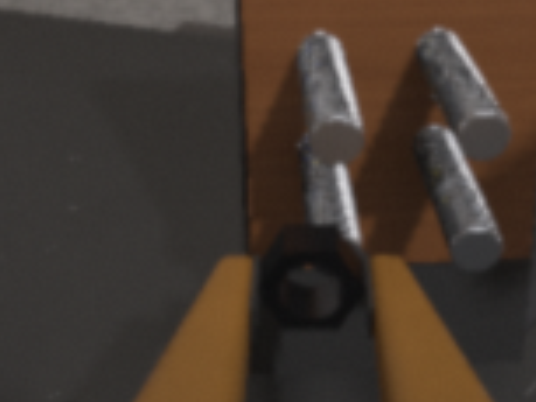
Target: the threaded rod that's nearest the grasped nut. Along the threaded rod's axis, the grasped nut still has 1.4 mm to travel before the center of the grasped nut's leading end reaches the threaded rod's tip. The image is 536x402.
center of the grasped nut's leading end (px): (311, 261)
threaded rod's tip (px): (336, 256)
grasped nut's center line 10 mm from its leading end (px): (311, 291)
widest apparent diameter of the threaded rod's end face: 53 px
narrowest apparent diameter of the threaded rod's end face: 44 px
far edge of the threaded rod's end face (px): (338, 278)
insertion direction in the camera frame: [-0.06, -0.32, 0.95]
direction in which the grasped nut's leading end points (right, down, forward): [0.00, -0.32, 0.95]
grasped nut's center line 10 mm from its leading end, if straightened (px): (314, 291)
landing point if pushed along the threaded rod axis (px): (310, 256)
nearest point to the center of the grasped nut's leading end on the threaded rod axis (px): (336, 260)
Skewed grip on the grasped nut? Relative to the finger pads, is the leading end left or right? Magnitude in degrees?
0 degrees
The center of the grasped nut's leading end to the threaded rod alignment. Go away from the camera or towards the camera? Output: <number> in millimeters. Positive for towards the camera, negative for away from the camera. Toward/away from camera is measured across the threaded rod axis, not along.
-0.9
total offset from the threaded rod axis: 5.6 mm
